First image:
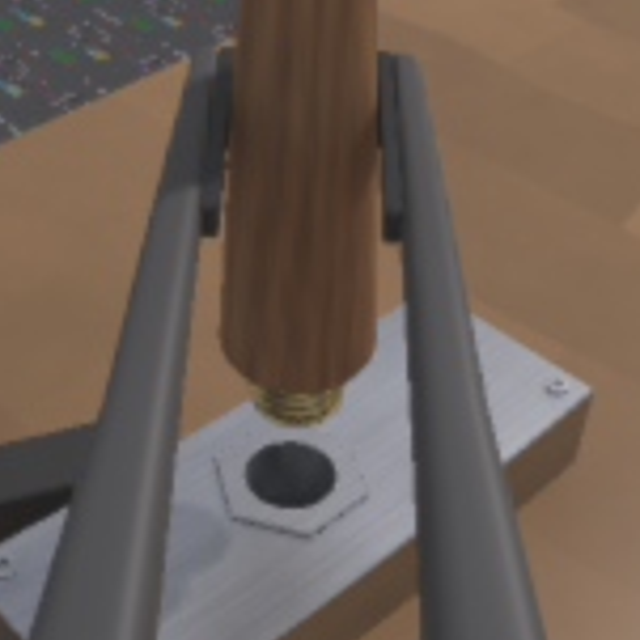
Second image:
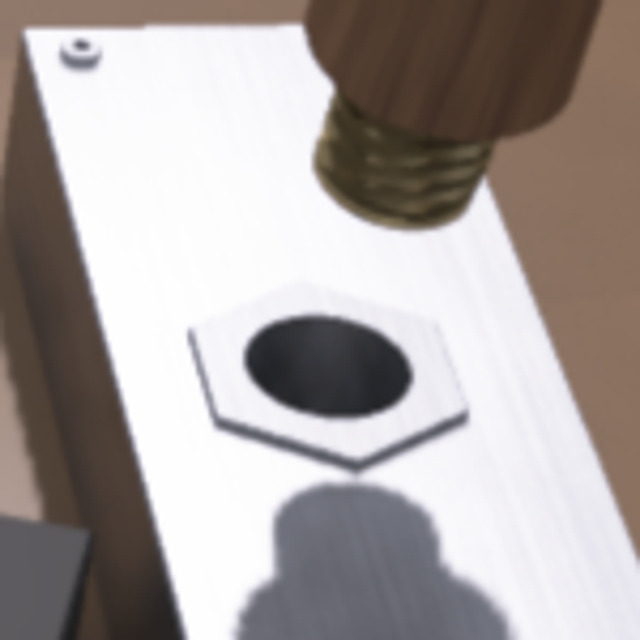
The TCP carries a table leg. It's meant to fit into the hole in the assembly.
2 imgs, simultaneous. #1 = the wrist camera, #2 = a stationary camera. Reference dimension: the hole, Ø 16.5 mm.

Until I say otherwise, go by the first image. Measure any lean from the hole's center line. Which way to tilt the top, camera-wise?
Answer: Away from the camera.
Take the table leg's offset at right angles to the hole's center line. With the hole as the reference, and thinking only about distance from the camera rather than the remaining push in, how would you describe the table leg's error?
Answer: Closer to the camera than the target
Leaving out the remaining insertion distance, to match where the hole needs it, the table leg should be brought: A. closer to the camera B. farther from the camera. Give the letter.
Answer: B
